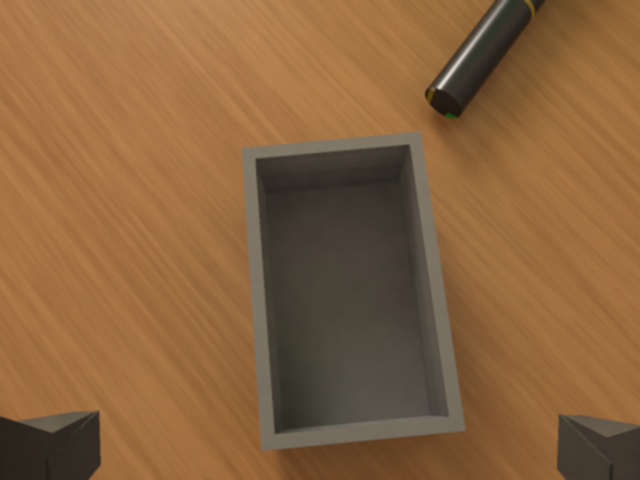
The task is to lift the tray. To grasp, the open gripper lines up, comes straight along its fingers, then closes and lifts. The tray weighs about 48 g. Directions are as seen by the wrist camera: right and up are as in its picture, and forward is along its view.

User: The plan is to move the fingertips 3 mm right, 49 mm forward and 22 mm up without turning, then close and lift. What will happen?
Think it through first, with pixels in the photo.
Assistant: Open fingertips: (168, 312) and (504, 313)
Their height above the table: 33 mm
Way in: clear.
The fingers overlap it by 6 mm from their tips.
Width at the pads: 57 mm
Once gripped, the pads press on it head-on.
Weight: about 48 g
Center of mass: (344, 293)
The pads can hold that.
Answer: It's held firmly, and lifts cleanly.

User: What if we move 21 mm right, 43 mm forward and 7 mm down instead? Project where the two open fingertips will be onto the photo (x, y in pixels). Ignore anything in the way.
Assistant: (226, 412) and (573, 415)

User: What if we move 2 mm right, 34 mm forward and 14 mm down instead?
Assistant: (151, 450) and (515, 453)

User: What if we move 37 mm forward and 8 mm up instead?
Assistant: (147, 367) and (506, 369)

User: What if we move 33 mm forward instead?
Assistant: (143, 398) and (510, 401)

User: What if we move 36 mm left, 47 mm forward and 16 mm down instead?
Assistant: (35, 440) and (373, 443)

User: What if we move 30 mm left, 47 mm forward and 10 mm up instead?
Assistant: (57, 353) and (395, 355)
